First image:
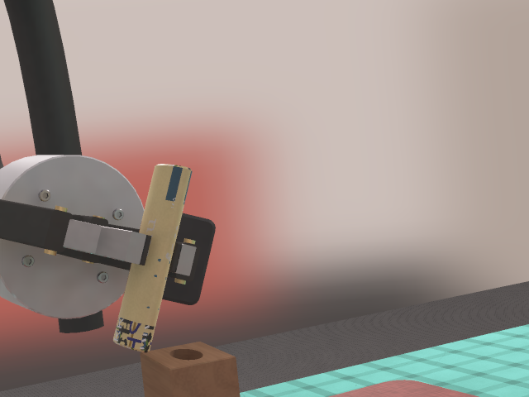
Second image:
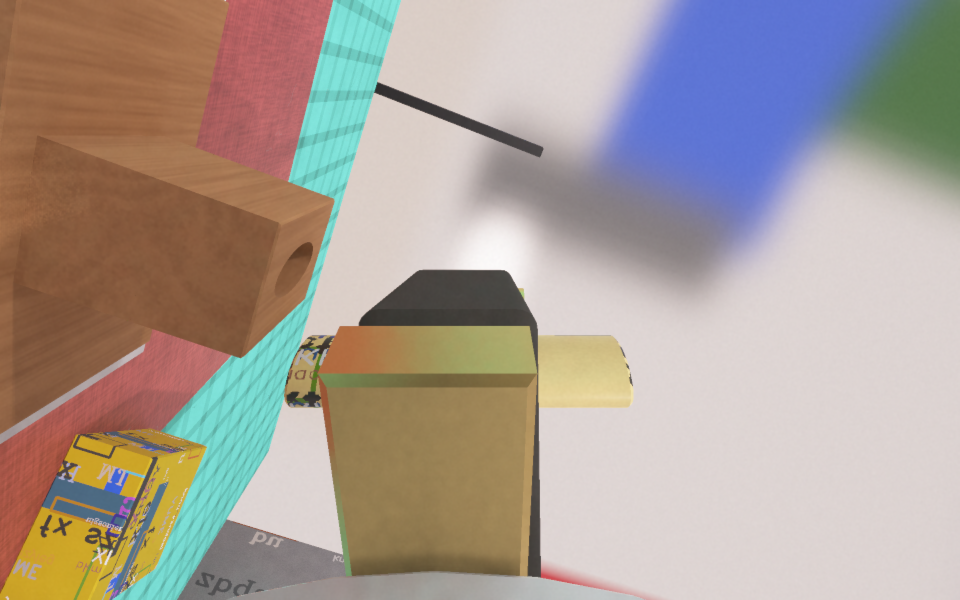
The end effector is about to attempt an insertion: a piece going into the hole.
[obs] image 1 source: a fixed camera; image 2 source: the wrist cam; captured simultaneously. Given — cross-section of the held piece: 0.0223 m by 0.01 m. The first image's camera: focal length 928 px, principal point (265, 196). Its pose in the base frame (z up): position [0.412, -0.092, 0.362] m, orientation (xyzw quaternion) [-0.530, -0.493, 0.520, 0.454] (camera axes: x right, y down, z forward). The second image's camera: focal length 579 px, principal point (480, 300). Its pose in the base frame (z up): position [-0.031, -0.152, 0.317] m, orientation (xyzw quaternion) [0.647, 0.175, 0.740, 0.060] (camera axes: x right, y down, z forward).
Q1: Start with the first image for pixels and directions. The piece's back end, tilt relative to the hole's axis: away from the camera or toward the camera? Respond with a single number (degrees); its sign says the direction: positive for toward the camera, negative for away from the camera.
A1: -6
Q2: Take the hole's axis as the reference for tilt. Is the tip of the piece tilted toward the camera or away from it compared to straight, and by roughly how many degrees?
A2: Toward the camera, 6°
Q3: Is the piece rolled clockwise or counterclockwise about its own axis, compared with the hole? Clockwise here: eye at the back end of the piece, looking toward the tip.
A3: counterclockwise
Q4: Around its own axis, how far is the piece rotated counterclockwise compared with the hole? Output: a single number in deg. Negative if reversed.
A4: 10
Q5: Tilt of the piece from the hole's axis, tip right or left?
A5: left
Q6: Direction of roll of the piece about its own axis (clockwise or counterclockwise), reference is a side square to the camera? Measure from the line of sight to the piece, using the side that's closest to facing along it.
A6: counterclockwise
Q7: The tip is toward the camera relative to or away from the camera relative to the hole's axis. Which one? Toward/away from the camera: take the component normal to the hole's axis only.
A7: toward
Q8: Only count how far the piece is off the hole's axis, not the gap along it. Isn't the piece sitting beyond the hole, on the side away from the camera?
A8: No
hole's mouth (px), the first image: (186, 354)
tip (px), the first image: (130, 347)
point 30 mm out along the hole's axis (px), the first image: (177, 271)
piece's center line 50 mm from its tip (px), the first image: (163, 208)
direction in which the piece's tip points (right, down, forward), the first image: [-0.22, 0.97, -0.10]
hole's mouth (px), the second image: (295, 268)
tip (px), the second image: (300, 369)
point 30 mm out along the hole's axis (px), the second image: (442, 320)
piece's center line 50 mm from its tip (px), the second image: (546, 369)
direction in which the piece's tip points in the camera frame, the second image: [-1.00, 0.00, 0.00]
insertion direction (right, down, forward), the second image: [-0.94, -0.34, -0.10]
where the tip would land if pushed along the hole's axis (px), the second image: (269, 359)
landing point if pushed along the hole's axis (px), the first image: (132, 365)
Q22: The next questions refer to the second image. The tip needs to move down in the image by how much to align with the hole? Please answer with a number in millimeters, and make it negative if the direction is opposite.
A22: -18.3
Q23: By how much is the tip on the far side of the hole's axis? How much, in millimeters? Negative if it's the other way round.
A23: 8.5
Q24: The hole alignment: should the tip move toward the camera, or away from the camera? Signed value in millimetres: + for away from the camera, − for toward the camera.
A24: -8.5
